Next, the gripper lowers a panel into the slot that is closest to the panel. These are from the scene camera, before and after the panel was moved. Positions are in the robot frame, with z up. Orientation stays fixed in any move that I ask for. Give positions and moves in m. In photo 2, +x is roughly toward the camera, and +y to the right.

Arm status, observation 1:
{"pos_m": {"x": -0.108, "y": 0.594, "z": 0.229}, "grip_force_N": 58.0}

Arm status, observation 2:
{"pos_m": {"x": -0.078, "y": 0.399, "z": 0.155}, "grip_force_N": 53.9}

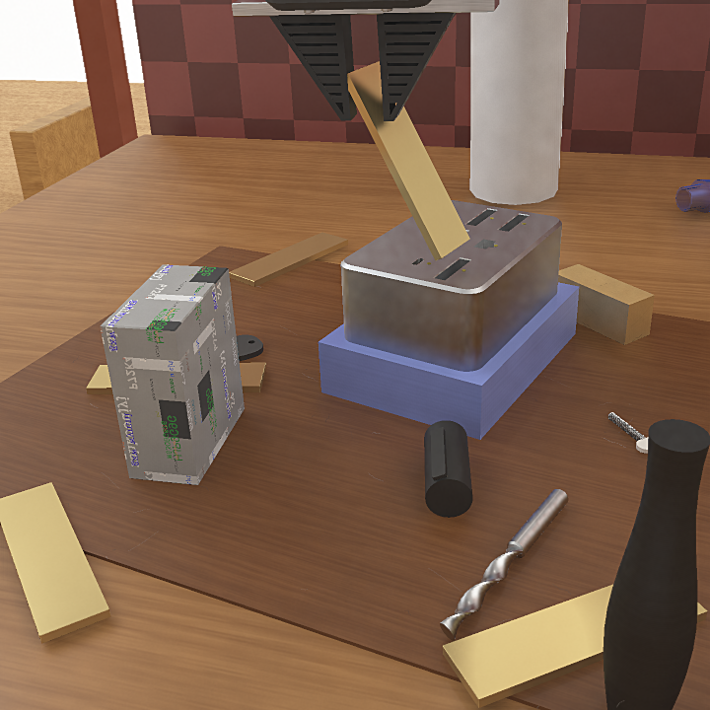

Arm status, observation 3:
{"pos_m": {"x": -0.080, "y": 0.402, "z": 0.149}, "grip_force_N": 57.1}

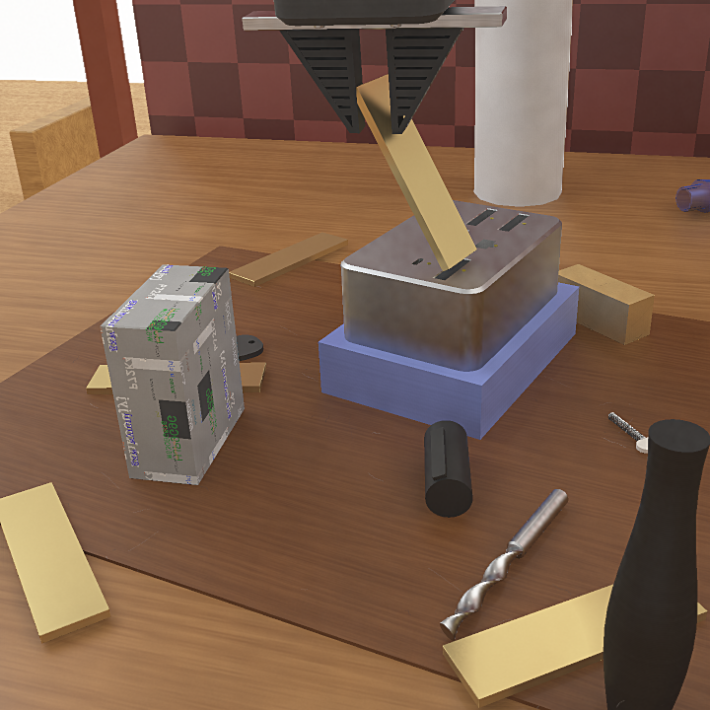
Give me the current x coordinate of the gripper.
-0.080 m
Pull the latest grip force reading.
57.1 N
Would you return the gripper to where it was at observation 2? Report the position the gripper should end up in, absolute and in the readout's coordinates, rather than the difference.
{"x": -0.078, "y": 0.399, "z": 0.155}
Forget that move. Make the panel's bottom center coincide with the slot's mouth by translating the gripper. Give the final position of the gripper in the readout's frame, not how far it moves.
{"x": -0.076, "y": 0.398, "z": 0.146}
